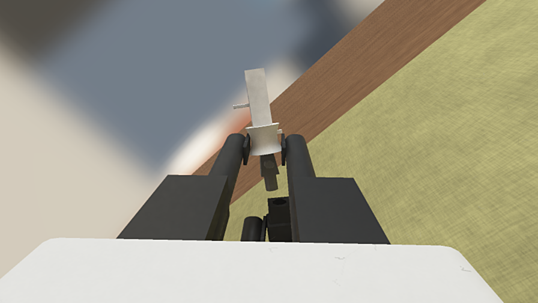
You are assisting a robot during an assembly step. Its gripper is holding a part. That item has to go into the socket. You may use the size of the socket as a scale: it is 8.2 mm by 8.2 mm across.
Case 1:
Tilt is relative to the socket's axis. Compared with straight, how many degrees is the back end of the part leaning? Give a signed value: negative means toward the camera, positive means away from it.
+7°

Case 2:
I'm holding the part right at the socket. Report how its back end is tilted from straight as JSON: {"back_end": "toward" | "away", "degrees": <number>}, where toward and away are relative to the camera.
{"back_end": "away", "degrees": 7}

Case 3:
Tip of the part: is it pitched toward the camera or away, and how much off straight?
Toward, 7°

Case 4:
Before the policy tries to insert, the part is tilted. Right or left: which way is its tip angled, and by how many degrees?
Right, 5 degrees

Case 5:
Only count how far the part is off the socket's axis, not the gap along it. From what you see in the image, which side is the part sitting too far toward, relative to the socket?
The left

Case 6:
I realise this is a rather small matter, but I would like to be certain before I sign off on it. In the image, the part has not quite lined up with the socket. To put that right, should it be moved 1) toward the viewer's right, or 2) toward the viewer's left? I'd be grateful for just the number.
1
